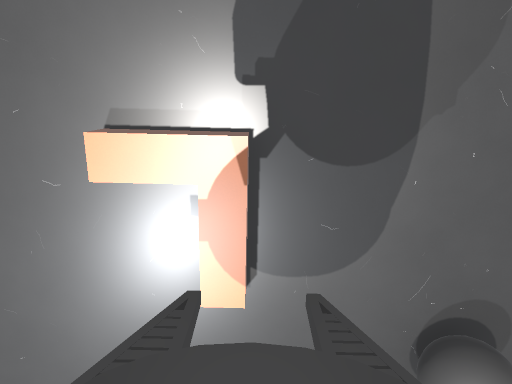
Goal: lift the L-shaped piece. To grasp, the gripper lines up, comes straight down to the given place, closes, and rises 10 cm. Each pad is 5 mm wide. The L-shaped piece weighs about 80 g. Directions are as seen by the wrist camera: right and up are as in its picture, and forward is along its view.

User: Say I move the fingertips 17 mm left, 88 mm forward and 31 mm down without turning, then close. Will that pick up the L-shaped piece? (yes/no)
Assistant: no

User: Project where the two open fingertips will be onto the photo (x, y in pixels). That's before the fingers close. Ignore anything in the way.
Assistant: [197, 301] and [258, 303]

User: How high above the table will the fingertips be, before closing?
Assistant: 7 mm

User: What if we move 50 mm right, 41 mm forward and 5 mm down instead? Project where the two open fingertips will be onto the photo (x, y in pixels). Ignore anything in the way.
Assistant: [318, 281] and [396, 283]

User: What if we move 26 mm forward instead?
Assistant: [210, 278] and [297, 280]

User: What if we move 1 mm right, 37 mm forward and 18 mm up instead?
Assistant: [216, 235] and [296, 236]

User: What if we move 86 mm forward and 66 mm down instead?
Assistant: [223, 359] and [285, 360]
